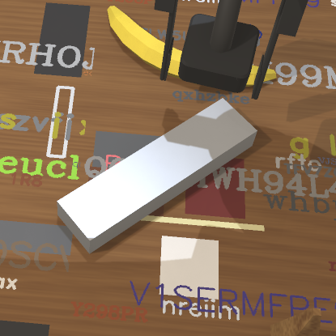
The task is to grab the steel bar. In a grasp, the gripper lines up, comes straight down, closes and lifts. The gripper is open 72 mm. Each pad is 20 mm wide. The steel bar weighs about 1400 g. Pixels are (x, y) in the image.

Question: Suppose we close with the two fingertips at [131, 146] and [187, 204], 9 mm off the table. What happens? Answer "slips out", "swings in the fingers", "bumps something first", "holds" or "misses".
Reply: holds
